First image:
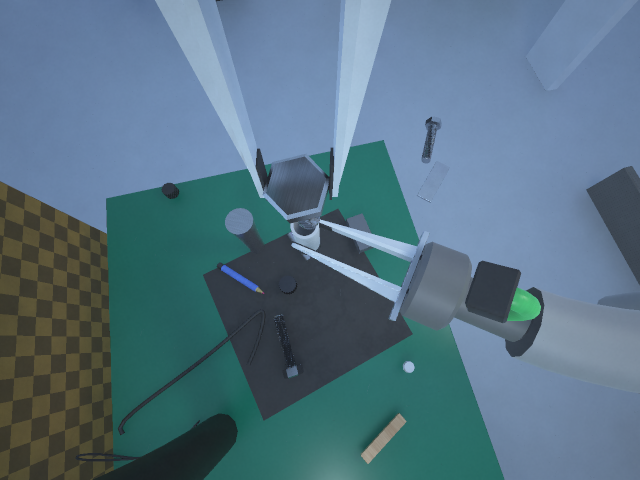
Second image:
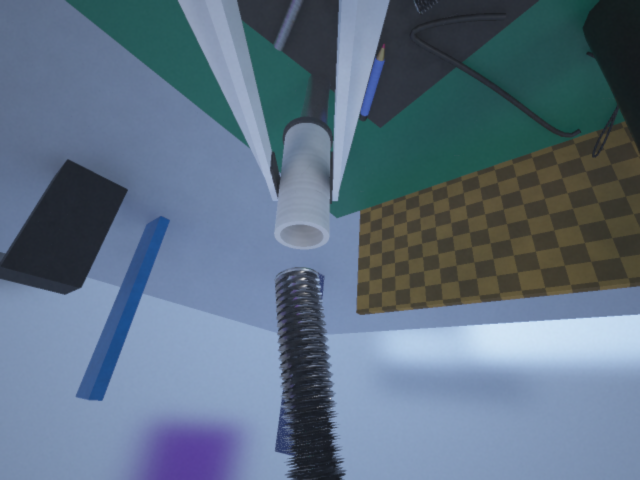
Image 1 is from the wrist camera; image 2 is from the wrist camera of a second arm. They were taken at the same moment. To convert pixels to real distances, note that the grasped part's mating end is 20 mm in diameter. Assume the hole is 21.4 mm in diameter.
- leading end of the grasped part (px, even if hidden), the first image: (308,218)
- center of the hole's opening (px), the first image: (304,224)
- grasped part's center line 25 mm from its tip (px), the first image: (306,213)
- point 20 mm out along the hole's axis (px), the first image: (303,218)
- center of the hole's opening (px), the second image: (301,236)
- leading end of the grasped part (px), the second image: (296,277)
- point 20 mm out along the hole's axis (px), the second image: (299,273)
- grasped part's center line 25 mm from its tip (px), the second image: (302,333)
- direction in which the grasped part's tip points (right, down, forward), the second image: [-0.14, -0.84, 0.53]
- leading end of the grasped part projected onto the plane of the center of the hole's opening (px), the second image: (299,230)
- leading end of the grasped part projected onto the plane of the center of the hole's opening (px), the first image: (310,226)

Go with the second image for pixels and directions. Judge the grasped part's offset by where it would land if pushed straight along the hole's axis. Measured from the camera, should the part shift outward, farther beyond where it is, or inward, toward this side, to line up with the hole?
Outward

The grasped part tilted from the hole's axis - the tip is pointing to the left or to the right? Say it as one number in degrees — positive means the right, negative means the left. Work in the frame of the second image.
-8.4

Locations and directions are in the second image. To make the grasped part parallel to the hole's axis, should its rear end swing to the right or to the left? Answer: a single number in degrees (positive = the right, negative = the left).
-8.4

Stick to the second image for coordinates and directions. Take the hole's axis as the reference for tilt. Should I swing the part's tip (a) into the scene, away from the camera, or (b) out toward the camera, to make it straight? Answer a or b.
b
